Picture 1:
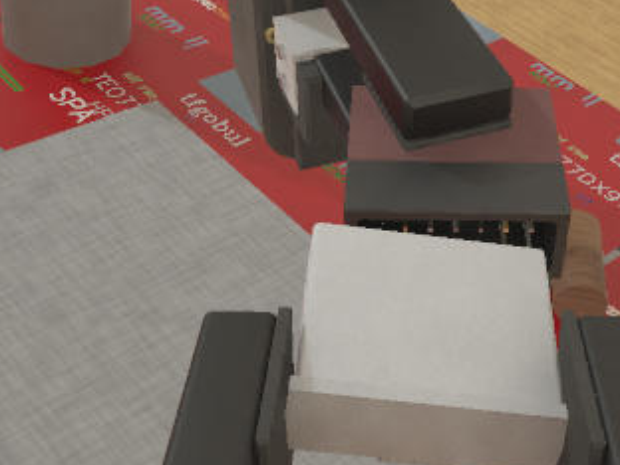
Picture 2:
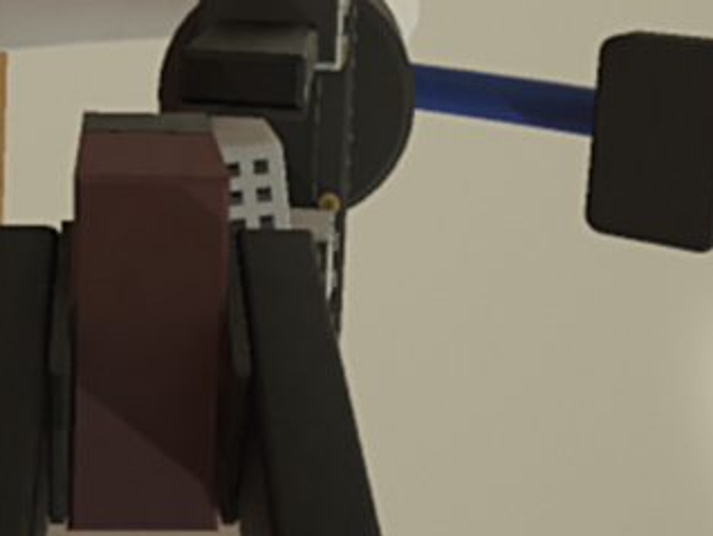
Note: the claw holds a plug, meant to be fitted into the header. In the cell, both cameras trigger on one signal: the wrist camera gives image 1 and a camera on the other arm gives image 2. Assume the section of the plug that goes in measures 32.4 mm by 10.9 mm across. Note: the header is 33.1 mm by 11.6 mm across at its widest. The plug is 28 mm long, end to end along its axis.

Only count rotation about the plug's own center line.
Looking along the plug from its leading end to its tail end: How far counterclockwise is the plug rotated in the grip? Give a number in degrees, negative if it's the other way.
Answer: +8
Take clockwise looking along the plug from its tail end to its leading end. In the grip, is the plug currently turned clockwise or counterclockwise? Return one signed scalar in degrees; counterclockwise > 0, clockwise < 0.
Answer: -8
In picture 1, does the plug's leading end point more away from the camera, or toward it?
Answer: away
